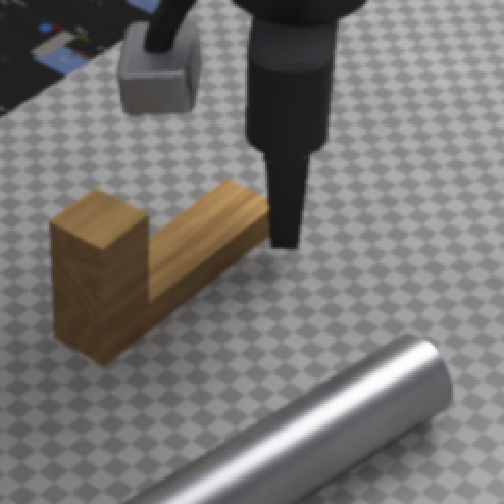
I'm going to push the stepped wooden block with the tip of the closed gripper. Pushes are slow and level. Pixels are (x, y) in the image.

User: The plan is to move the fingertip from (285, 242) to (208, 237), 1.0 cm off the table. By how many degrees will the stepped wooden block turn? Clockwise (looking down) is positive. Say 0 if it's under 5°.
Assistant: -18
